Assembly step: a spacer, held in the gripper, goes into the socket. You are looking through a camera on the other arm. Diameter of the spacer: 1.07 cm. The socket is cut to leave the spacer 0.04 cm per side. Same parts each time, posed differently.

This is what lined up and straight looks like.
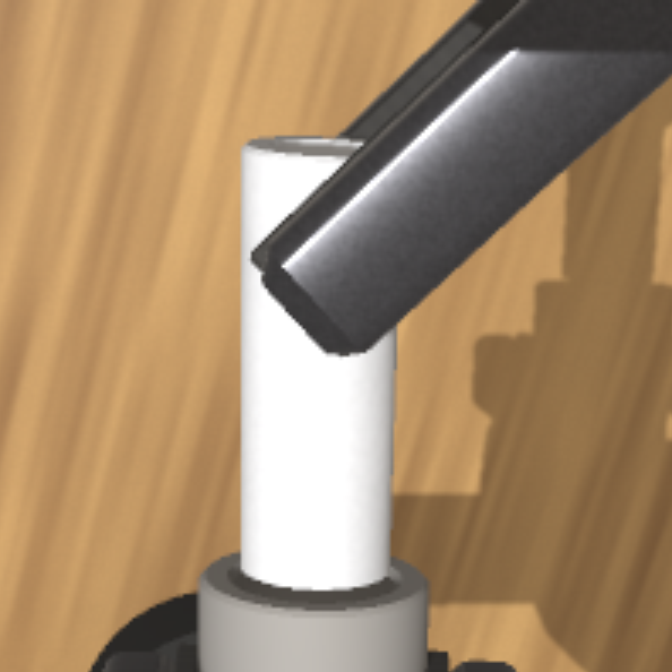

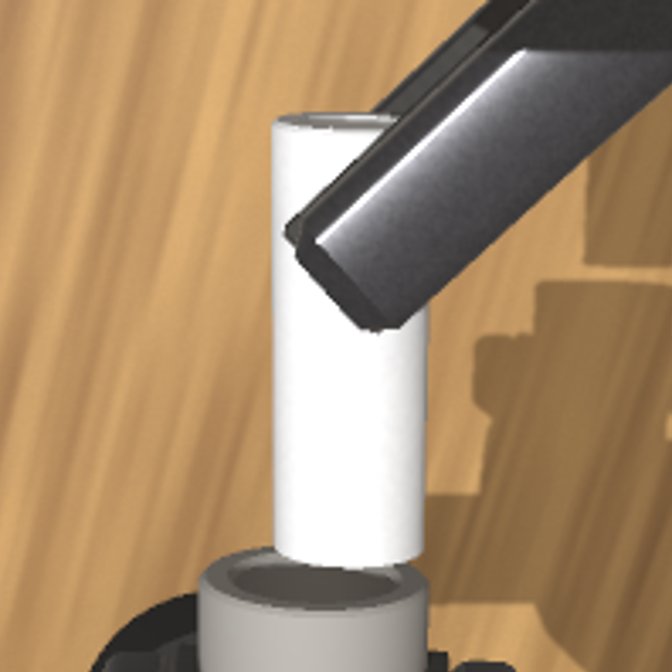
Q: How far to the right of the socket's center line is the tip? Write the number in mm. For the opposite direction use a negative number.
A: 2

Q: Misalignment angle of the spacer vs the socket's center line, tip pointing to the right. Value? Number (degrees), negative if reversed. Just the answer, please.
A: 1

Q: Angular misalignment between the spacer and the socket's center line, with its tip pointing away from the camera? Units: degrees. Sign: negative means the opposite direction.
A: 0

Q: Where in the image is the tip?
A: [349, 545]

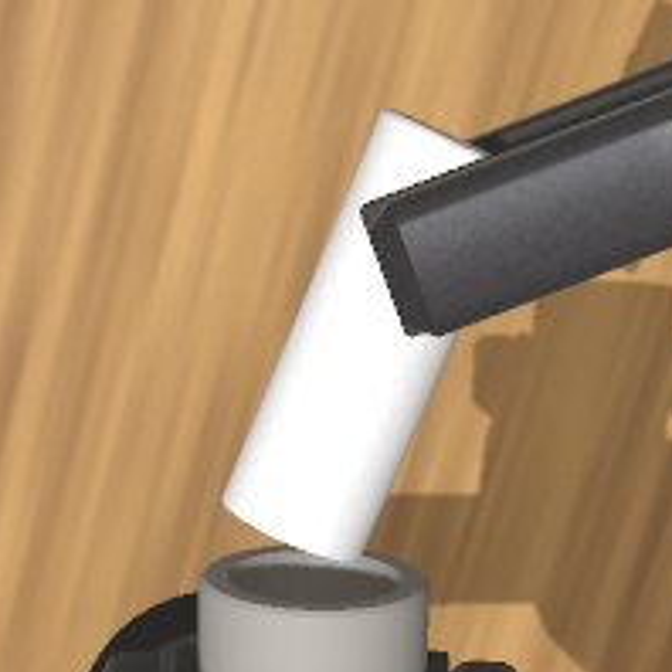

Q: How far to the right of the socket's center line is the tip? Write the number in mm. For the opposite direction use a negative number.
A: -2

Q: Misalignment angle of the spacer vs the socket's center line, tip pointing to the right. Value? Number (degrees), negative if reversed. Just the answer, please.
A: -22

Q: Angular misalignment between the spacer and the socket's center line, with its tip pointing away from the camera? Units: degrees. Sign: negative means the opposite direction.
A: -3

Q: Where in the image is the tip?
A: [291, 528]

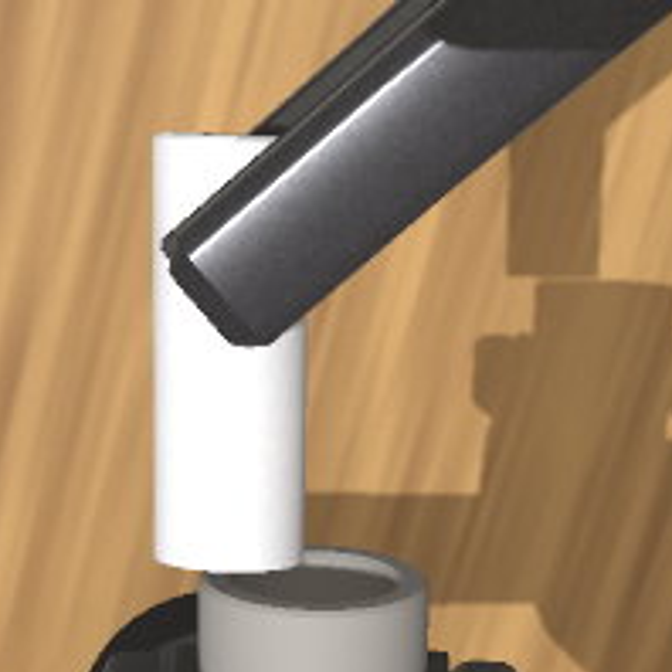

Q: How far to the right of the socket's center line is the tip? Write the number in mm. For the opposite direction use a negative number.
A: -6

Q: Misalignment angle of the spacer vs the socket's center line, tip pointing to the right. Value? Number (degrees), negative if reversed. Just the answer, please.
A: 0

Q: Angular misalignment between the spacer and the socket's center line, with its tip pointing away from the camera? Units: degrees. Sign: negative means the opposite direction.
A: -6

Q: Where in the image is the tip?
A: [229, 557]

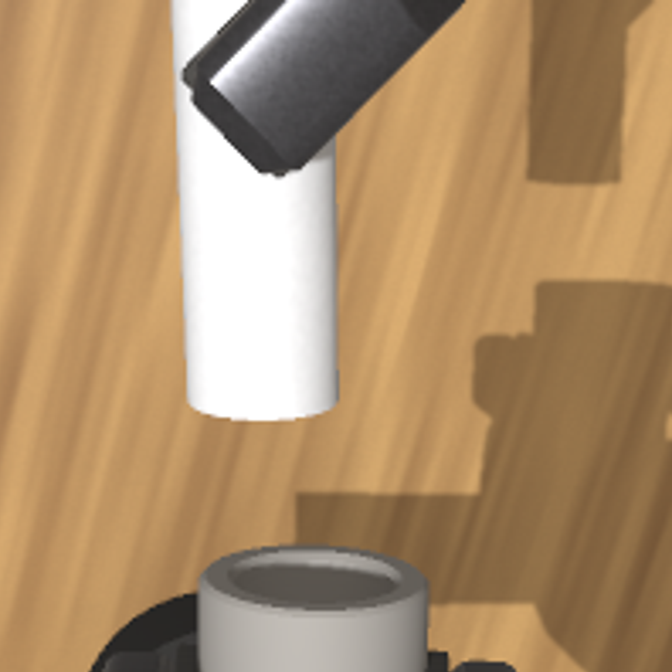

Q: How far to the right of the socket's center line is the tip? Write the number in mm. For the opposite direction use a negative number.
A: -4

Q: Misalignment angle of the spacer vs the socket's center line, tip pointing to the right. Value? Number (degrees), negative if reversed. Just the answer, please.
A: 2

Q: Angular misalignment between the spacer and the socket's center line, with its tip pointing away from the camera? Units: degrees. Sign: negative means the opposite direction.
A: 2

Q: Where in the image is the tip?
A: [263, 399]

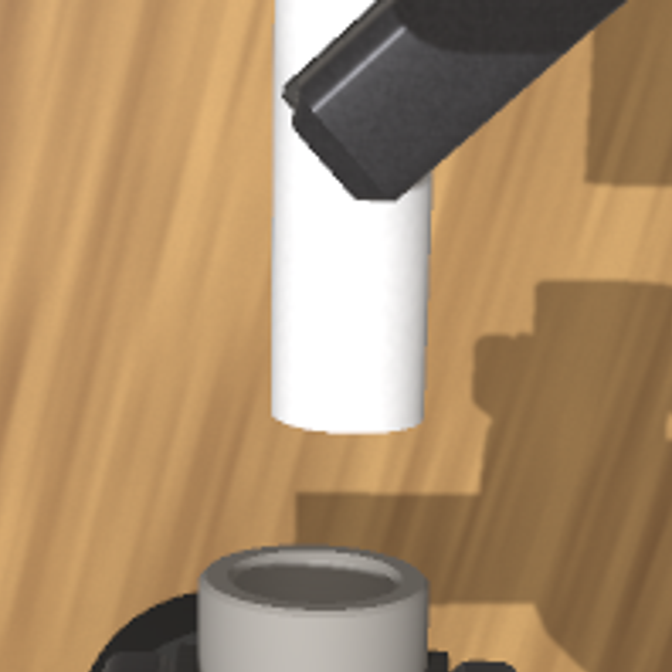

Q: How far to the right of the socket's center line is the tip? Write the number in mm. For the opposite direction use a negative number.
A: 2

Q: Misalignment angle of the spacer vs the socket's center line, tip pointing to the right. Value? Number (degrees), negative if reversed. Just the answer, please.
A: 0

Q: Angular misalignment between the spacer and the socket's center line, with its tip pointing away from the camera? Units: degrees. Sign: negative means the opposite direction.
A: 0

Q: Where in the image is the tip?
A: [347, 414]

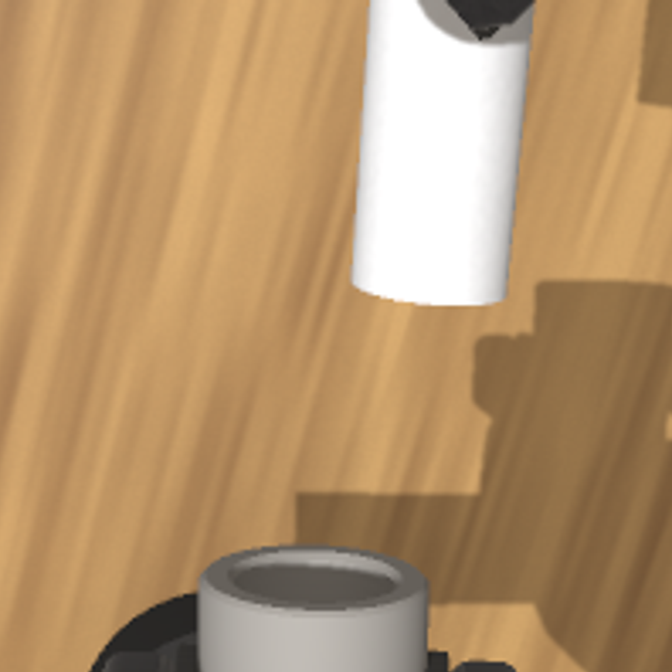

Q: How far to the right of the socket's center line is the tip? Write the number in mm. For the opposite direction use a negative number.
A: 7

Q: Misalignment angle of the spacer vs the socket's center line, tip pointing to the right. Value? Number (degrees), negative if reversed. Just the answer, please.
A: -2

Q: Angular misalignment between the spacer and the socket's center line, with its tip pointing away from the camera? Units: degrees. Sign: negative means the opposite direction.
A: 2

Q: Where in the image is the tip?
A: [429, 287]

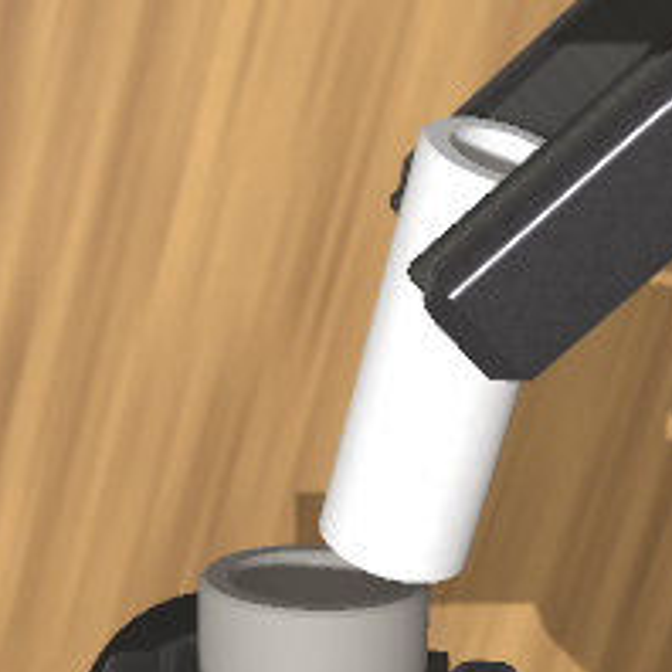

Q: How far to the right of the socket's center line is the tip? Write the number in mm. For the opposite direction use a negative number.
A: 5

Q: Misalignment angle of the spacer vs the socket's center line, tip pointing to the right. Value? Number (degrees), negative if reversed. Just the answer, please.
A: -12

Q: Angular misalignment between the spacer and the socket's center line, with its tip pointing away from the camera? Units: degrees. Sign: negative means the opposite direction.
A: 14

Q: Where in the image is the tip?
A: [393, 539]
